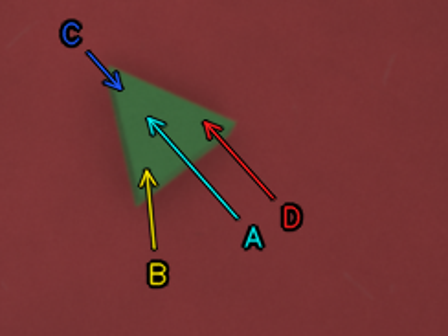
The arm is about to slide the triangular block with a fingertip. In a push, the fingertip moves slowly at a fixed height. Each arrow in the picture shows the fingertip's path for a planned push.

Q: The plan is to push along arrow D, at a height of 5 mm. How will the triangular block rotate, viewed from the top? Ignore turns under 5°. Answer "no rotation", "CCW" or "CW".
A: CCW
